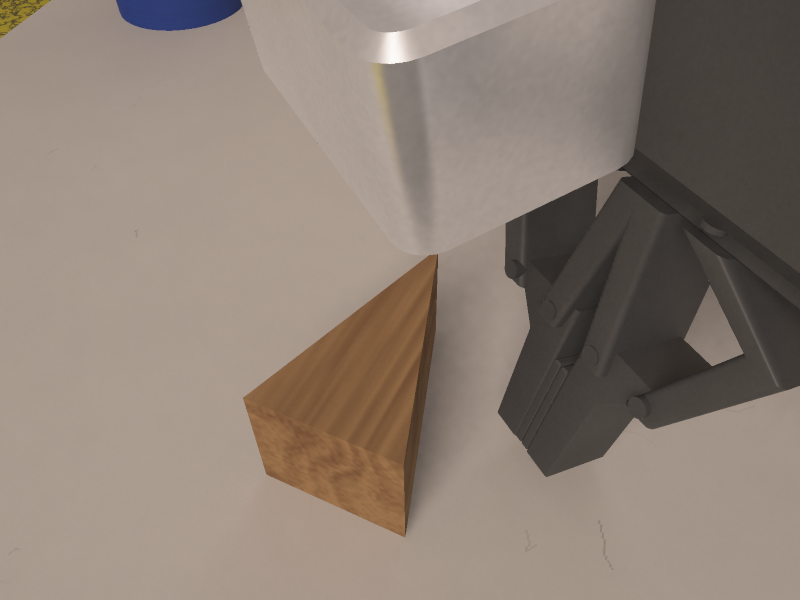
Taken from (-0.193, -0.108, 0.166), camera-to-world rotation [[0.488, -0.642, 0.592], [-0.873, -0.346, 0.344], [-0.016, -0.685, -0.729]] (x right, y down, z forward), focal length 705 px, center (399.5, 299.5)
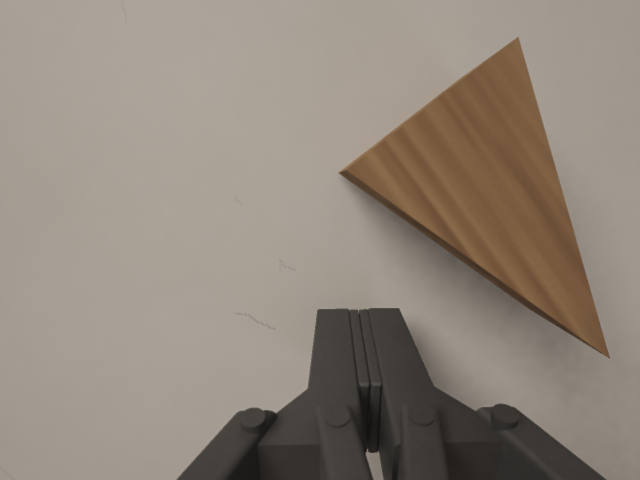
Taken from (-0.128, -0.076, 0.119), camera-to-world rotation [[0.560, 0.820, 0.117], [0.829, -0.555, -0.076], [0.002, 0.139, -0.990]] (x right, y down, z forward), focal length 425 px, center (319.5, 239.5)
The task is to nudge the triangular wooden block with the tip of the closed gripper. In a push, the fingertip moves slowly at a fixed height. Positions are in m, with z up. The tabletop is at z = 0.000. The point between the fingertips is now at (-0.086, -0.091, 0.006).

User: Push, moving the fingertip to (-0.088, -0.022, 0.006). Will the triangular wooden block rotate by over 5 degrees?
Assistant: Yes.
